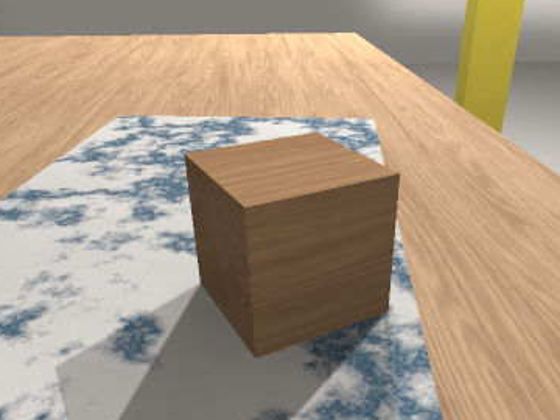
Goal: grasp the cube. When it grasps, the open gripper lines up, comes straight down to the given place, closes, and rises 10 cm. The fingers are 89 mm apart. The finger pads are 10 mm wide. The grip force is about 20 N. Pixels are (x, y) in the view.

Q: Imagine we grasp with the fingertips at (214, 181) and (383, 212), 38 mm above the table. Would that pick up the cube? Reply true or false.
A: false
